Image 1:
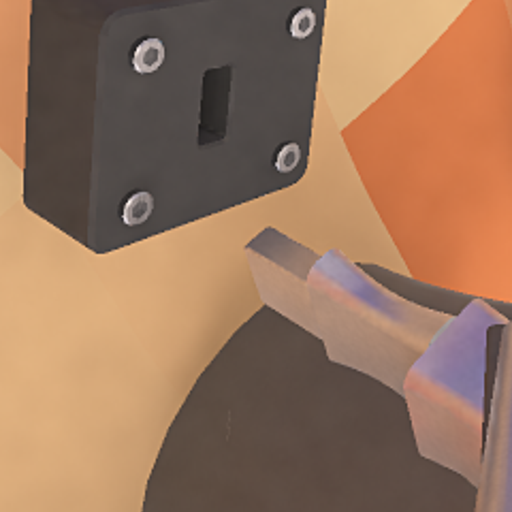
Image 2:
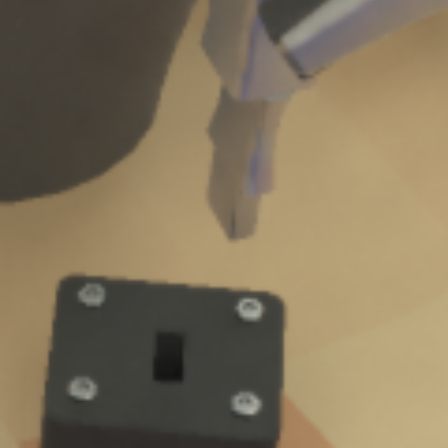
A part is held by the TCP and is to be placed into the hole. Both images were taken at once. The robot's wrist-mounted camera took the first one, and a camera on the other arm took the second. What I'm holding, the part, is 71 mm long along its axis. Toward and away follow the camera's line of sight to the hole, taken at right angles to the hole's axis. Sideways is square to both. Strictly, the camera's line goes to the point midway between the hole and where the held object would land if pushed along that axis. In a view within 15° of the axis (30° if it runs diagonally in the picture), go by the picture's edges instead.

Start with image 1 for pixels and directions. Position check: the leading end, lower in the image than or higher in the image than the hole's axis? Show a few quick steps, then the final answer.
Leading end at [264, 263], hole at [217, 106]
Gap along the axis ≈ 17.0 mm
Pushed straight in, it lands at [167, 206]
Its miss has a component of 111.4 px toward the bottom of the picture
Scale that way ≈ 8.52 px/mm
Offset = 111.4 / 8.52 = 13.1 mm
Final answer: lower
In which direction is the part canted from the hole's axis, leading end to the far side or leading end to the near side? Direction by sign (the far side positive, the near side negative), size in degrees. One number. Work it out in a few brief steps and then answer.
Leading end at [264, 263]
20 mm back along its center line: [396, 343]
If it were straight, that would be at [397, 342]
The difference has a component of 0.2 px to the near side
At about 4.87 px/mm, that's 0.2 / 4.87 = 0.0 mm
Its back end leans asin(0.0 / 20) = 0° that way
Final answer: 0
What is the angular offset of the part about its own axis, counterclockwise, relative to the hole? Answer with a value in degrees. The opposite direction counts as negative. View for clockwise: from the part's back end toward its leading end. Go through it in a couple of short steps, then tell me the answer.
Across its leading end, its midline runs from [252, 274] to [277, 252]
Matched to the hole, that would run from [252, 269] to [277, 258]
So it's rolled about 24° counterclockwise
Final answer: 24
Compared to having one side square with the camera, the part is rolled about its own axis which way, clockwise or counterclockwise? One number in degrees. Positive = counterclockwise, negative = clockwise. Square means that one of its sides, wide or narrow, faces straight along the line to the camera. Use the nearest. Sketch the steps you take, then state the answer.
Across its leading end, its midline runs from [252, 274] to [277, 252]
Square to the camera, that would run from [255, 278] to [274, 248]
So it's rolled about 26° clockwise
Final answer: -26
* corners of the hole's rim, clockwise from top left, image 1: [205, 71], [234, 65], [227, 139], [199, 148]
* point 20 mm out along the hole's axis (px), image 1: [334, 165]
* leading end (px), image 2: [229, 217]
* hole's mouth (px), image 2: [169, 355]
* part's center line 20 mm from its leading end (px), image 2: [249, 106]
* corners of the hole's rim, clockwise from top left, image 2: [156, 329], [186, 332], [182, 381], [152, 378]
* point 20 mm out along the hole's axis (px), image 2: [184, 256]
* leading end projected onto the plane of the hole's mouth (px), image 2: [215, 302]
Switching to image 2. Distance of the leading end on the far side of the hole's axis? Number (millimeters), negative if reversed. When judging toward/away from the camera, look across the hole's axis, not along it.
12.0
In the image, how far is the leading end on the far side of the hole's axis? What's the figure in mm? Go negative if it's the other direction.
12.0
